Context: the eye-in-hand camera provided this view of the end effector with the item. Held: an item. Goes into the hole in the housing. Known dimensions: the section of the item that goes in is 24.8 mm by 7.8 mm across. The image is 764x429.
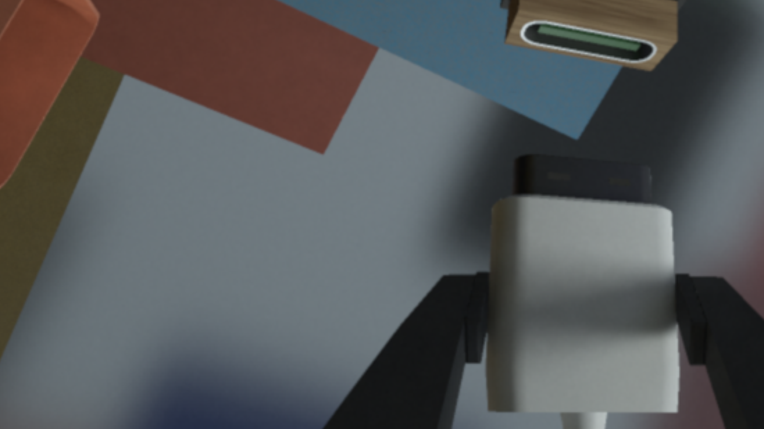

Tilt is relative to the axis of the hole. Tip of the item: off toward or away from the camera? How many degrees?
Toward, 3°
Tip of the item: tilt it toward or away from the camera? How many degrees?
Away, 3°
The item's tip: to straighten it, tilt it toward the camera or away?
Away, by 3°.
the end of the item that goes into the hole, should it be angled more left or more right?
right
